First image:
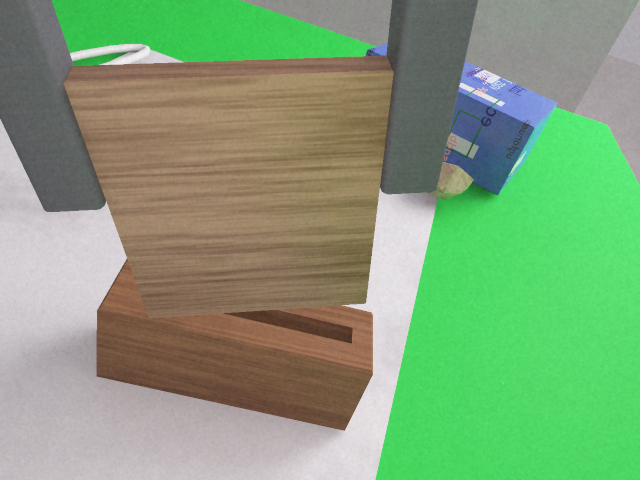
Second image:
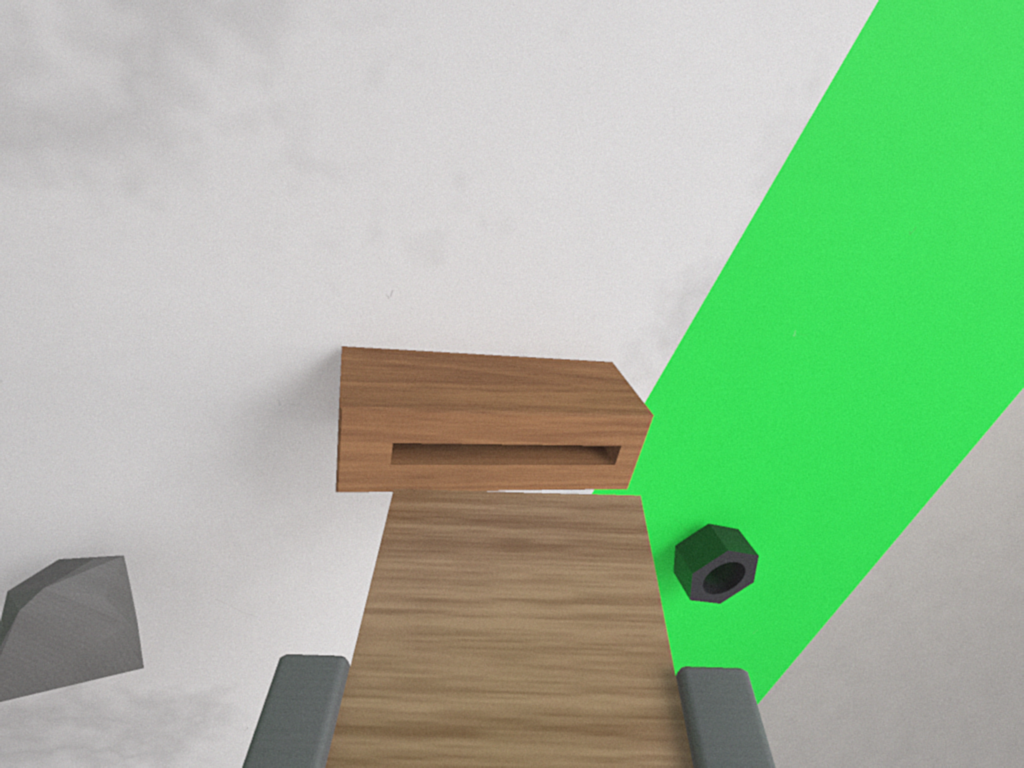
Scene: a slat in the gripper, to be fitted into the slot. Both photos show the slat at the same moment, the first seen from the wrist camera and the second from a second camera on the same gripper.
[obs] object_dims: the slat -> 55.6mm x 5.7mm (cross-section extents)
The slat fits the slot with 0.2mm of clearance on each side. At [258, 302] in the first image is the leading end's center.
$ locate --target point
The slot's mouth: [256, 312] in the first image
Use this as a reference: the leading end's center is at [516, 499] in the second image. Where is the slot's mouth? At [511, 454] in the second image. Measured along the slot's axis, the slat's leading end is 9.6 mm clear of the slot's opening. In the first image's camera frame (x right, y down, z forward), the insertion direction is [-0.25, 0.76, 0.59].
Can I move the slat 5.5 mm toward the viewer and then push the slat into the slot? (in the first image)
No. That move goes the wrong way. Swing the slat's tail end 13° to the right and 10° away from the viewer, pivoting on its leading end. Roll it 11° clockwise, as seen from its tail end. Move the slat 5.5 mm away from the viewer. Then guide it straight in.
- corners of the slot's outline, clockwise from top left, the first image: [159, 282], [352, 327], [351, 343], [152, 296]
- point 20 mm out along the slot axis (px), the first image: [269, 259]
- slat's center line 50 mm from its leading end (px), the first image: [241, 145]
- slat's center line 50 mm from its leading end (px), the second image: [510, 741]
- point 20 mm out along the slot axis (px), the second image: [533, 513]
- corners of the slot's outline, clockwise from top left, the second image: [392, 442], [621, 445], [615, 465], [390, 464]
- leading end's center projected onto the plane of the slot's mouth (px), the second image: [507, 472]
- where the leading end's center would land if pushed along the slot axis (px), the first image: [252, 327]
